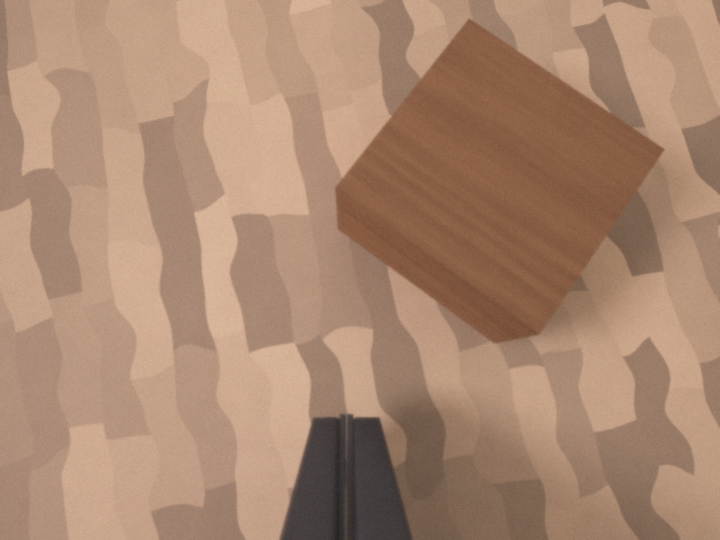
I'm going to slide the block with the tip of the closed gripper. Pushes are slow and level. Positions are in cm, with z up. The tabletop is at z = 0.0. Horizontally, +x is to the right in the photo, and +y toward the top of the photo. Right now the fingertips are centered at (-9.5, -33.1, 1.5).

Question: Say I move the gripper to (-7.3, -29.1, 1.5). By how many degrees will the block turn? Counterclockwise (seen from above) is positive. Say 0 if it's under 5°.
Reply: 0
